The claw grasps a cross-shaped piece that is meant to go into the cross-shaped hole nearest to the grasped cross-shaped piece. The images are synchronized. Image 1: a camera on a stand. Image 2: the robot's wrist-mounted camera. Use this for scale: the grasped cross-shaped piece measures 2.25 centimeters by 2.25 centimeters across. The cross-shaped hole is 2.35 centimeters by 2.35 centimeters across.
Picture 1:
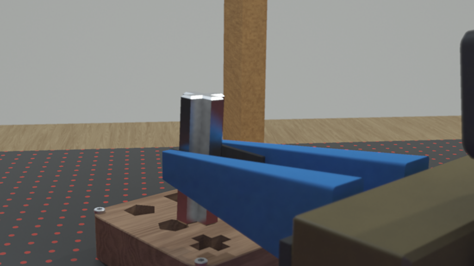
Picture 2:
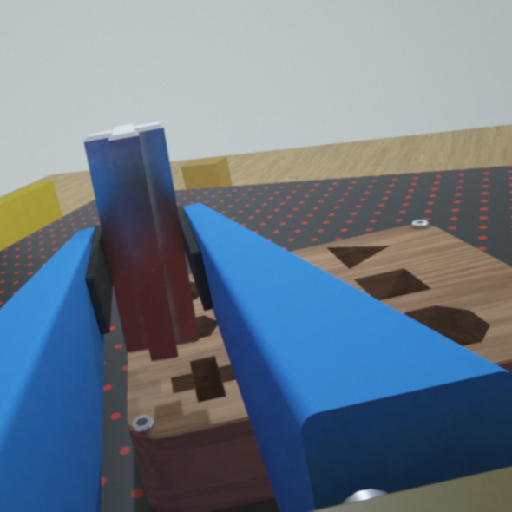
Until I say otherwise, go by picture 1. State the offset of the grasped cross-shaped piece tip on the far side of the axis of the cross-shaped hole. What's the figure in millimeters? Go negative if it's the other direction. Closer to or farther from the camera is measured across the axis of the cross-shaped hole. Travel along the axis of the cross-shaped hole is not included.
-9.0
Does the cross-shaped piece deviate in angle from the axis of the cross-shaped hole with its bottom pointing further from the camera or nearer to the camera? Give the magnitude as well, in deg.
2 degrees nearer
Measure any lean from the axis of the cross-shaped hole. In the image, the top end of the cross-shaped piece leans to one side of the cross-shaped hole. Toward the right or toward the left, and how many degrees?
Toward the right, 2°
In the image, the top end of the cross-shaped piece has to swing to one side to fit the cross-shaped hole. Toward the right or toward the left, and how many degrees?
Toward the left, 2°
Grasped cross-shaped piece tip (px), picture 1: (197, 219)
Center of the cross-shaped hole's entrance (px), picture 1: (210, 242)
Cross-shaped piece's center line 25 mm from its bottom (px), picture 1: (199, 174)
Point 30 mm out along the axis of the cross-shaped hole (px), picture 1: (210, 191)
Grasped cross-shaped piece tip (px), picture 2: (162, 342)
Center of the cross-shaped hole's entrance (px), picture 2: (206, 377)
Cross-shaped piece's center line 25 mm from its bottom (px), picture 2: (149, 269)
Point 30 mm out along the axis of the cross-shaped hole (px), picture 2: (187, 294)
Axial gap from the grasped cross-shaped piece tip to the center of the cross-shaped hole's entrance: 17.0 mm
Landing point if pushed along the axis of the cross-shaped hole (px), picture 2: (174, 389)
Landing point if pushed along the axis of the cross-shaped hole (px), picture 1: (198, 249)
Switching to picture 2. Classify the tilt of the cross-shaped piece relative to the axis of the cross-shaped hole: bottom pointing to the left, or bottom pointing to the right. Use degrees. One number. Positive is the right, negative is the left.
-3
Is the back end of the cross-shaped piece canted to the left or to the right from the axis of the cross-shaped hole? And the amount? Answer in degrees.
3 degrees right
